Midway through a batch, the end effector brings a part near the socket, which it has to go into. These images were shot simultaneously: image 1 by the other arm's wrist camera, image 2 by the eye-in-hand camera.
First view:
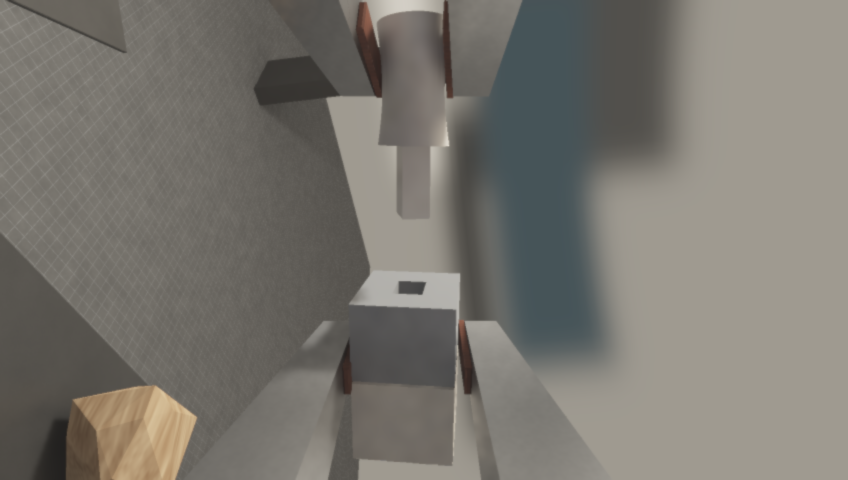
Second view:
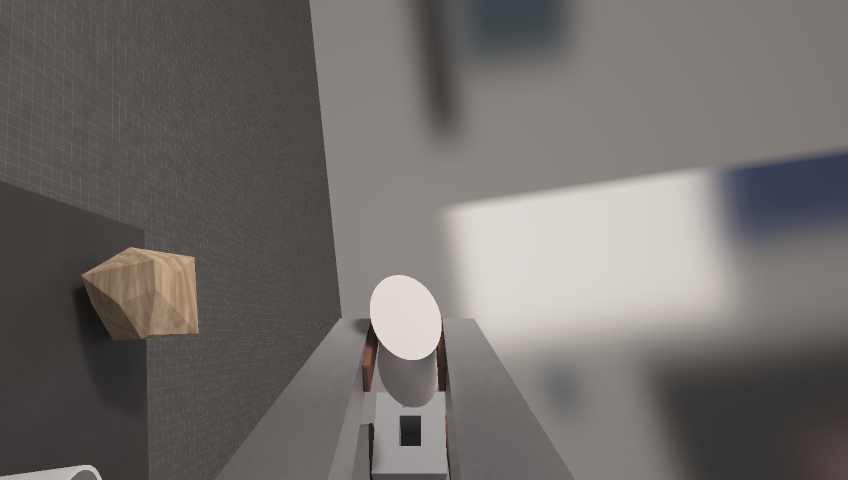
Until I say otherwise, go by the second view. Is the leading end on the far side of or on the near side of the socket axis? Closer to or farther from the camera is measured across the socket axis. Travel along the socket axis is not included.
Far side

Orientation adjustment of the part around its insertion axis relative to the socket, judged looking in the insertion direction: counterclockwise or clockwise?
clockwise

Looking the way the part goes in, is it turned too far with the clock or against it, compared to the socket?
Against it

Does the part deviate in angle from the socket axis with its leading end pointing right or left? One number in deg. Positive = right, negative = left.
0.0

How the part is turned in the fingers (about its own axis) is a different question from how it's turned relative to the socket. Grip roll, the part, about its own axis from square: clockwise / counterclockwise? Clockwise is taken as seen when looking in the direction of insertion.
Counterclockwise
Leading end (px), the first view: [412, 216]
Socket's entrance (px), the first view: [409, 287]
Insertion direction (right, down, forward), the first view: [-0.01, 0.98, 0.22]
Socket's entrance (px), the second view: [410, 430]
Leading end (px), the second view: [408, 391]
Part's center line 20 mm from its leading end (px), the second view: [407, 355]
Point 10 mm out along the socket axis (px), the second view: [409, 416]
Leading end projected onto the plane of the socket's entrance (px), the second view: [409, 412]
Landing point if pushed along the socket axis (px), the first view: [412, 279]
